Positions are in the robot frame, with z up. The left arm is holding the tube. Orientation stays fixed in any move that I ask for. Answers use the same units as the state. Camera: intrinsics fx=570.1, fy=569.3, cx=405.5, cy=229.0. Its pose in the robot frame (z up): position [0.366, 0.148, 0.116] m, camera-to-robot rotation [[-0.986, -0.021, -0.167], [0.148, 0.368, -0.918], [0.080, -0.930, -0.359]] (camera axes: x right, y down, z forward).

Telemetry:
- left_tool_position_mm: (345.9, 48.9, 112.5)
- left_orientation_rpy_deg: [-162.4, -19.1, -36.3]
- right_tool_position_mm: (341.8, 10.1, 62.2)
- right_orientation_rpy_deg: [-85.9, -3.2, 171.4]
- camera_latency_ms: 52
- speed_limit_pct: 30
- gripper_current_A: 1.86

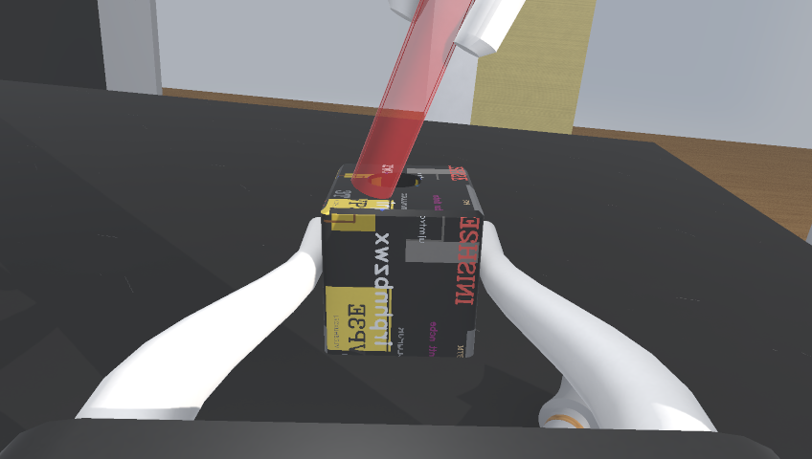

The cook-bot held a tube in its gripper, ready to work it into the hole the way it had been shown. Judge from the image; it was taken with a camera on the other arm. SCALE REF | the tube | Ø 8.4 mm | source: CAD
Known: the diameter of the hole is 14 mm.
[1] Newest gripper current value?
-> 1.86 A
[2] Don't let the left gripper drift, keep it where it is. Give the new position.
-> (345.9, 48.9, 112.5)
